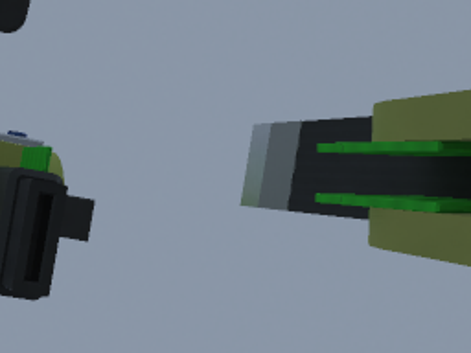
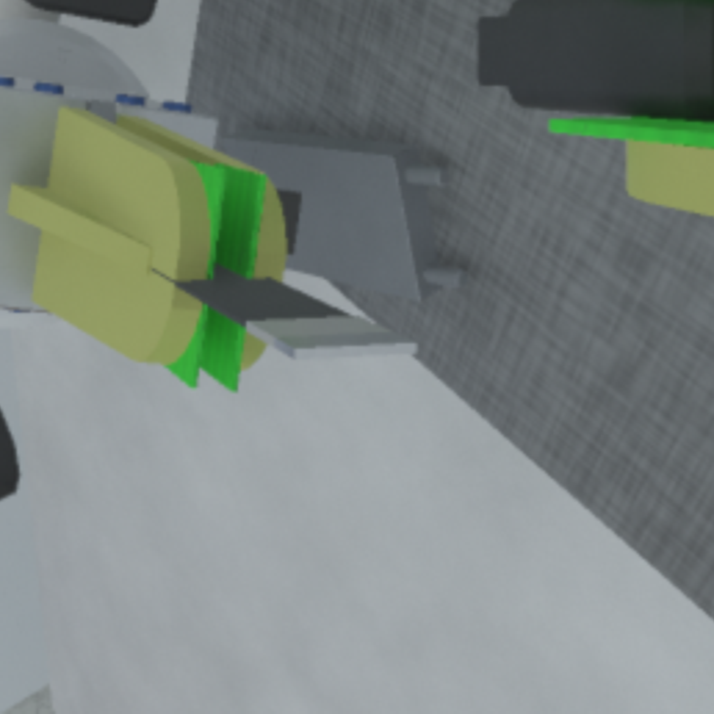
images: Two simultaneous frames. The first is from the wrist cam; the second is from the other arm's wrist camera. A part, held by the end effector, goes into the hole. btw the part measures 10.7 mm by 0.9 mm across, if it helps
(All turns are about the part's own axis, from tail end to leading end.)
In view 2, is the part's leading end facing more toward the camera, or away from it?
Toward

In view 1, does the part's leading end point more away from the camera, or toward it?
Away

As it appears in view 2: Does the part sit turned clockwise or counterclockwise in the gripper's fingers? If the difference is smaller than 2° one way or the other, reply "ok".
Counterclockwise
